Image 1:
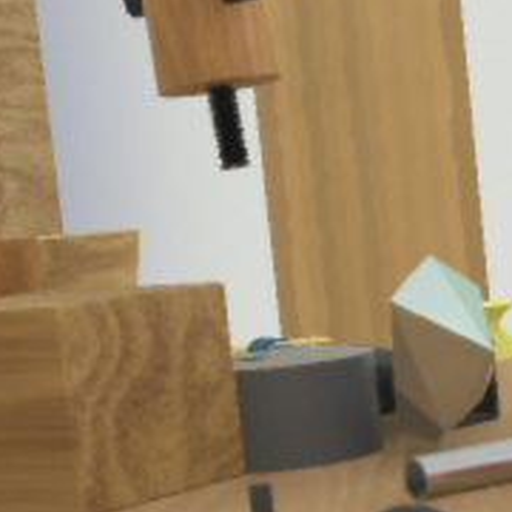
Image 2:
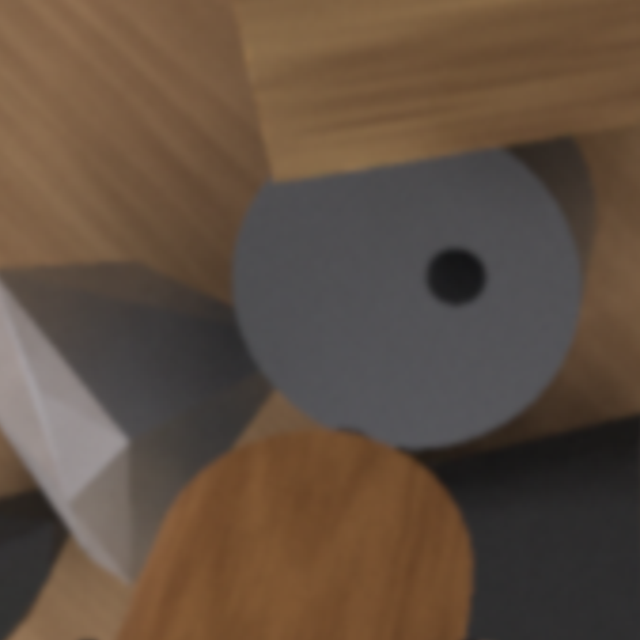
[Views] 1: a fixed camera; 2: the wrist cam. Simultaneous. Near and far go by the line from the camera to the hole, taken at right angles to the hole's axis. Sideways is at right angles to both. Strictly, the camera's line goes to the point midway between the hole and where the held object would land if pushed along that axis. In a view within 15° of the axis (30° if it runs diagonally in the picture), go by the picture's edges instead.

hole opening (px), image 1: (251, 359)
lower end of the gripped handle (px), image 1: (235, 168)
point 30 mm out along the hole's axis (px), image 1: (237, 240)
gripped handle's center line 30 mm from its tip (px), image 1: (213, 47)
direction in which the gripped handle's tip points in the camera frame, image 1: [0.17, 0.98, 0.08]
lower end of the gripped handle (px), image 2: (344, 459)
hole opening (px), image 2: (455, 277)
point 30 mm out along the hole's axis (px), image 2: (411, 385)
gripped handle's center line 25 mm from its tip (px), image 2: (304, 607)
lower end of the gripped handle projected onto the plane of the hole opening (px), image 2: (430, 269)
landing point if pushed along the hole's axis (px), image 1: (257, 359)
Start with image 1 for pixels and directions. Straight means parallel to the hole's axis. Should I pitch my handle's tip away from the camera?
Yes.
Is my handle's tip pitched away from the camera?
No.
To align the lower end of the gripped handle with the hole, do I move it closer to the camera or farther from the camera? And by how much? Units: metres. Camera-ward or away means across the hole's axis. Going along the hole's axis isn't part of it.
farther, 0.0034 m
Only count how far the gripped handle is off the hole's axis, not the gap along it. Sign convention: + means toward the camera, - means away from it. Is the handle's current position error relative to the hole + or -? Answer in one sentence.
The error is +.
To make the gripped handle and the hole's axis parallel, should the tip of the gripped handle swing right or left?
left
